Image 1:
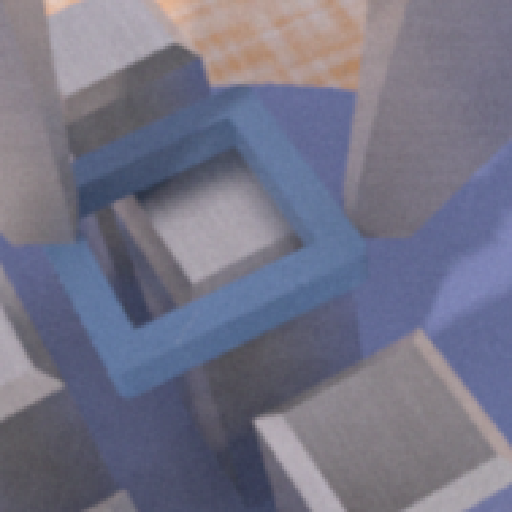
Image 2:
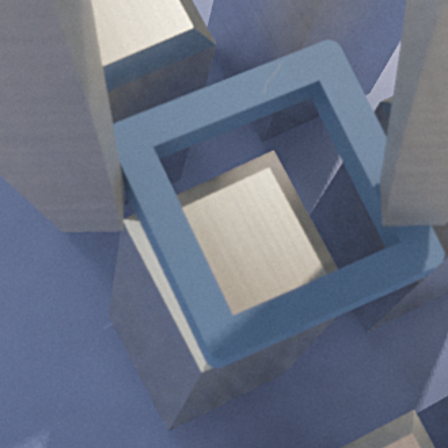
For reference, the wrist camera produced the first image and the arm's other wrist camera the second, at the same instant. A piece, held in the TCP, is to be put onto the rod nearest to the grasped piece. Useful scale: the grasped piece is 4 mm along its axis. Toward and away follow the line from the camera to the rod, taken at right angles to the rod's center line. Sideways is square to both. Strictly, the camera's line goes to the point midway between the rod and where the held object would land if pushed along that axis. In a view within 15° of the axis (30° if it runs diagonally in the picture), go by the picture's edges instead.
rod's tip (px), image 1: (222, 205)
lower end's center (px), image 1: (192, 245)
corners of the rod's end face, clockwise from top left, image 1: (131, 193), (249, 133), (317, 218), (193, 283)
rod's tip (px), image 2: (241, 253)
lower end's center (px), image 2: (270, 209)
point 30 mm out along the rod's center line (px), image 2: (295, 143)
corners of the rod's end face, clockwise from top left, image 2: (150, 222), (269, 167), (331, 284), (212, 342)
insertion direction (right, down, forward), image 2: [-0.12, 0.20, 0.97]
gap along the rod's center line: 0 mm
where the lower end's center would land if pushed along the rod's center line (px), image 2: (269, 209)
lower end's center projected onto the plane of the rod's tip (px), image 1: (192, 246)
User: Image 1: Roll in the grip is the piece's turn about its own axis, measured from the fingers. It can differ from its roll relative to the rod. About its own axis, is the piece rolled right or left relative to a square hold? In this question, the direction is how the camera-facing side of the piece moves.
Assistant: right
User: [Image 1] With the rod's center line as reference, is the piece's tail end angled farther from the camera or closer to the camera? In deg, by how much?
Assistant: 0°
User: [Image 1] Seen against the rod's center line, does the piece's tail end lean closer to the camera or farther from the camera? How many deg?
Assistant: 0°
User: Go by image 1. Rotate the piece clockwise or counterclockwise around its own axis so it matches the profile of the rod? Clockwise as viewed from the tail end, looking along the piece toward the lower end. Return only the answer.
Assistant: counterclockwise
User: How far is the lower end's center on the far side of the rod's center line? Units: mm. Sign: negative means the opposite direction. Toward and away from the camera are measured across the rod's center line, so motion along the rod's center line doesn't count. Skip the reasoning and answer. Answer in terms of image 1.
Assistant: -4
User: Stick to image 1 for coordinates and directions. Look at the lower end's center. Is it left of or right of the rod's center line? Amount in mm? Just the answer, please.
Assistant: 4 mm left
